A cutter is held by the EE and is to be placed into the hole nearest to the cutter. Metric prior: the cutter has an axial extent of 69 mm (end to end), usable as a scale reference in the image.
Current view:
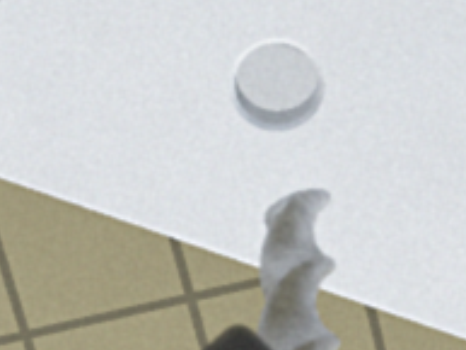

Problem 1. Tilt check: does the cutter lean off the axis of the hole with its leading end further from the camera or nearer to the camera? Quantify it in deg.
0.0°
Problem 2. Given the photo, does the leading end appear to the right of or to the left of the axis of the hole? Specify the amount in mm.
right, 1.7 mm
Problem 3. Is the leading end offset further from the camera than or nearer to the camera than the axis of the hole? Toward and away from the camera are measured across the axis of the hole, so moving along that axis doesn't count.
further
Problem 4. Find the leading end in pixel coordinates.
x=297, y=207
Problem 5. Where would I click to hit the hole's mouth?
x=277, y=85
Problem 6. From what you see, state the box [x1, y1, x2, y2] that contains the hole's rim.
[234, 43, 319, 126]
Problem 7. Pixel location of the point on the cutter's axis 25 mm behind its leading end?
x=298, y=331
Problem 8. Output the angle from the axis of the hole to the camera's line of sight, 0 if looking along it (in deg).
17.1°
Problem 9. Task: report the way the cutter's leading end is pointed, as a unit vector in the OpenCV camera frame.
[0.03, -0.42, 0.90]
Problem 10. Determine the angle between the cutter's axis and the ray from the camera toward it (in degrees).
20.0°
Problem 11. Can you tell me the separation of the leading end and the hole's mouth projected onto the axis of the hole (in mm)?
11.3 mm
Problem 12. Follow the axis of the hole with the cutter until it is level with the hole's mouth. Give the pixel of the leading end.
x=297, y=160
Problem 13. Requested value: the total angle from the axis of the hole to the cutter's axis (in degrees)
0.0°
